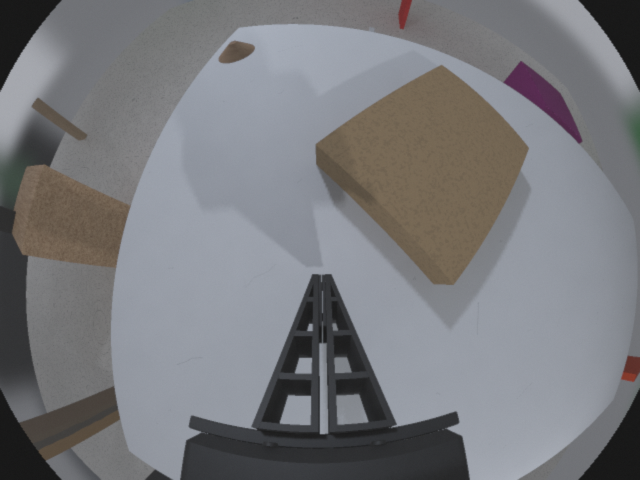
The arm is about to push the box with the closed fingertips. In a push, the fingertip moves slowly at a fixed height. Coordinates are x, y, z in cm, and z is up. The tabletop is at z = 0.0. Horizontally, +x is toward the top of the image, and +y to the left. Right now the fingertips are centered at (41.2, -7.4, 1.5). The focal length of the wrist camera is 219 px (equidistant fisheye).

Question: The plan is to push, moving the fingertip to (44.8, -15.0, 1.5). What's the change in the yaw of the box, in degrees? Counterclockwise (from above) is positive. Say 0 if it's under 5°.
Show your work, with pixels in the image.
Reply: The push goes from (321, 284) to (438, 225).
In the image, it goes mostly right.
The center of mass is at (448, 148).
The push's line passes below the center of mass.
Pushing right, below the center of mass, turns it counterclockwise.
Answer: 10
